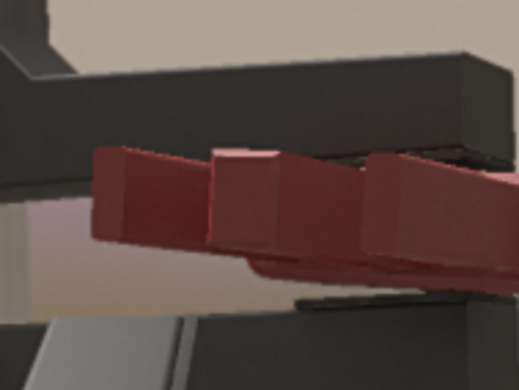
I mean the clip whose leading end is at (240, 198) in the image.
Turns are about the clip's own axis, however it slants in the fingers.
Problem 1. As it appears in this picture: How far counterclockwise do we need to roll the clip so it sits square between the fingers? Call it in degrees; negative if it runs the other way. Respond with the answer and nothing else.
6

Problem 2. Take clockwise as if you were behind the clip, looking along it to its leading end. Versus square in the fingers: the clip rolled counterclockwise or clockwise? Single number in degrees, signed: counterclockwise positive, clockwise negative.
6

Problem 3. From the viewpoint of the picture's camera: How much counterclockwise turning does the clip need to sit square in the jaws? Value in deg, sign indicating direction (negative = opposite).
6

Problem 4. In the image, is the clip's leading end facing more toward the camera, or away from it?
Toward
